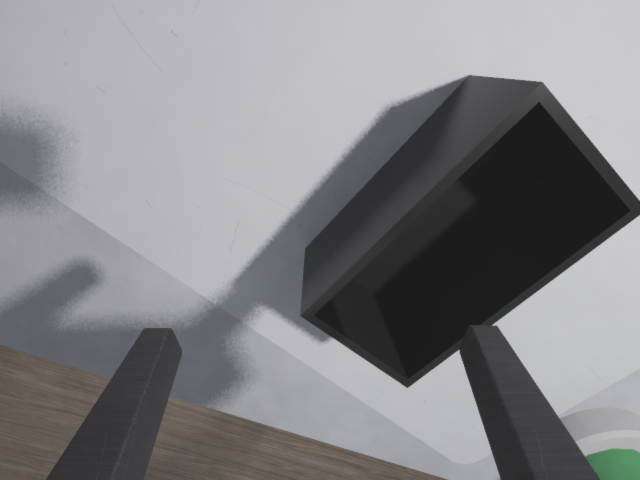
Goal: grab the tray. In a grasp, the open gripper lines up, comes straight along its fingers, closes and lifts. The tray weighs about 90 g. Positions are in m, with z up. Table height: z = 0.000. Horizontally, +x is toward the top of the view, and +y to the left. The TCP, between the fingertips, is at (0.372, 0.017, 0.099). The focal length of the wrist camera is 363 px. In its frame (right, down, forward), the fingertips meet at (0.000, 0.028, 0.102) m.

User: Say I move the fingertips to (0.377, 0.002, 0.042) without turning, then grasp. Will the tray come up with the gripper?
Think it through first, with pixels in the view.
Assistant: Open fingertips: (258, 235) and (452, 234)
Their height above the table: 0.042 m
Way in: clear.
The fingers overlap it by 0.020 m from their tips.
Width at the pads: 0.020 m
Once gripped, the pads press on it head-on.
Weight: about 90 g
Center of mass: (434, 228)
The pads can hold that.
Answer: Yes

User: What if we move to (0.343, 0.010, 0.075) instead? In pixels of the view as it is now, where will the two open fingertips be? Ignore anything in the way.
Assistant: (232, 353) and (446, 351)

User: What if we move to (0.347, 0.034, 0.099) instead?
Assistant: (135, 401) and (394, 399)

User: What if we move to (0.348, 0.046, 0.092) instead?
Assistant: (108, 380) and (354, 378)

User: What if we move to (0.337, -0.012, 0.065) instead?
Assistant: (291, 346) and (488, 344)
